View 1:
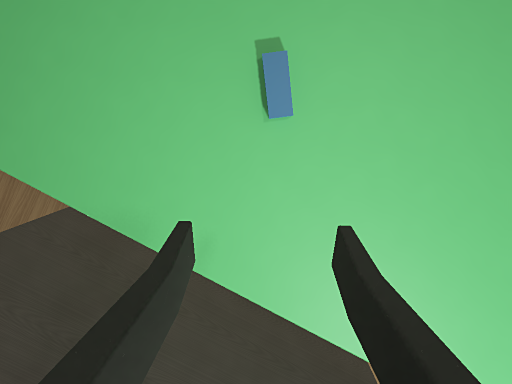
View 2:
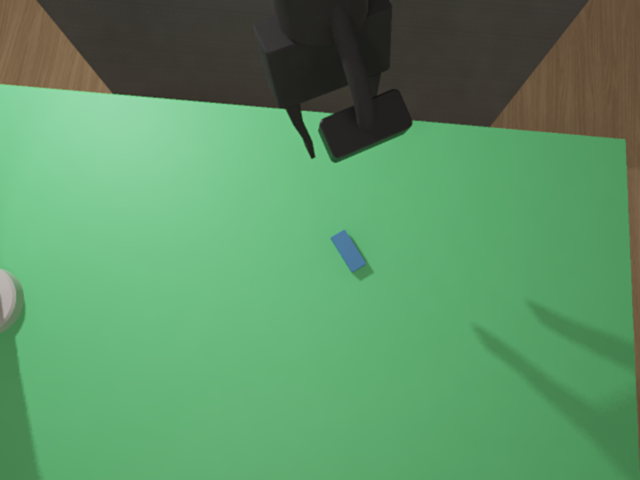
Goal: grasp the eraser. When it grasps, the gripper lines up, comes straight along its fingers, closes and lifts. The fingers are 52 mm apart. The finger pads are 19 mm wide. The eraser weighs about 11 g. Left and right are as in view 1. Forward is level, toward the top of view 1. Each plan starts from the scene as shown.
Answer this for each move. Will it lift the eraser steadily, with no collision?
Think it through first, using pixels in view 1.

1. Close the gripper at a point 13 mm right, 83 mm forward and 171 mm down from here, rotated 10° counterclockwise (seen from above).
Open fingertips: (248, 90) and (306, 81)
Their height above the table: 7 mm
Way in: clear.
The fingers overlap it by 7 mm from their tips.
Width at the pads: 21 mm
Once gripped, the pads press on it head-on.
Weight: about 11 g
Center of mass: (277, 86)
The pads can hold that.
Answer: Yes.

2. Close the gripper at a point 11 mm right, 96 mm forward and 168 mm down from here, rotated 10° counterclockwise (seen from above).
Open fingertips: (246, 74) and (305, 64)
Their height above the table: 11 mm
Way in: clear.
The fingers overlap it by 4 mm from their tips.
Width at the pads: 21 mm
Once gripped, the pads press on it head-on.
Weight: about 11 g
Center of mass: (277, 86)
The pads can hold that.
Answer: Yes.

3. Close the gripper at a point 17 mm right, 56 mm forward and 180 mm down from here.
Open fingertips: (253, 116) and (308, 117)
Their height above the table: -1 mm
Way in: a finger hits the table at (312, 128).
Answer: No.

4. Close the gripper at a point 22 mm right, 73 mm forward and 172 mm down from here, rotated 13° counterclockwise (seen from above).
Open fingertips: (258, 103) and (315, 90)
Their height above the table: 7 mm
Way in: clear.
The fingers overlap it by 8 mm from their tips.
Width at the pads: 22 mm
Once gripped, the pads press on it head-on.
Weight: about 11 g
Center of mass: (277, 86)
The pads can hold that.
Answer: Yes.

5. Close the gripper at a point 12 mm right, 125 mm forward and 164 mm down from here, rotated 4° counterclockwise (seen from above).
Open fingertips: (246, 33) and (308, 29)
Their height above the table: 15 mm
Way in: clear.
Between the pads: nothing. They close 5 mm to the side of it.
Answer: No.

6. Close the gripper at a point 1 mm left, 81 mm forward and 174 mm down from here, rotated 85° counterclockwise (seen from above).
Open fingertips: (258, 117) and (265, 57)
Their height above the table: 4 mm
Way in: a finger hits the eraser at (280, 51).
Answer: No.

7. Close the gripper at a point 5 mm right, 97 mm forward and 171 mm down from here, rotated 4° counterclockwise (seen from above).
Open fingertips: (239, 69) and (298, 67)
Their height above the table: 8 mm
Way in: clear.
The fingers overlap it by 7 mm from their tips.
Width at the pads: 24 mm
Once gripped, the pads press on it head-on.
Weight: about 11 g
Center of mass: (277, 86)
The pads can hold that.
Answer: Yes.

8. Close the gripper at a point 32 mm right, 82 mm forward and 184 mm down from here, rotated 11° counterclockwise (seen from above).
Open fingertips: (269, 94) and (325, 83)
Their height above the table: -5 mm
Way in: a finger hits the eraser at (268, 108).
Answer: No.
